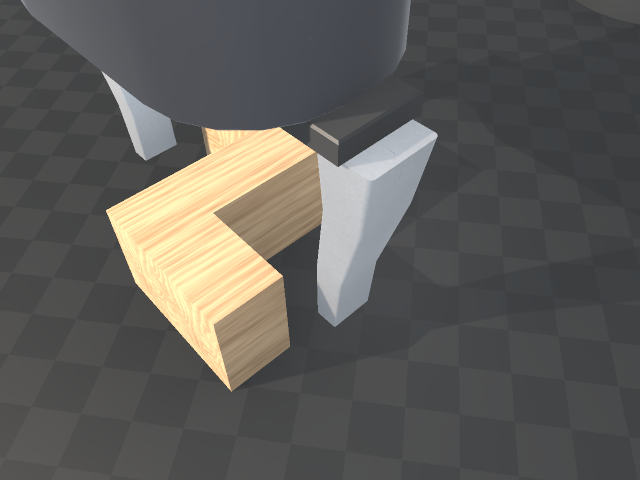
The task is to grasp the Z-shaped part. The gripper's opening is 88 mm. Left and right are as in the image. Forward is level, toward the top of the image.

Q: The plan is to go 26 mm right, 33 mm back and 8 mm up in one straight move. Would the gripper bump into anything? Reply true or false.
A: true
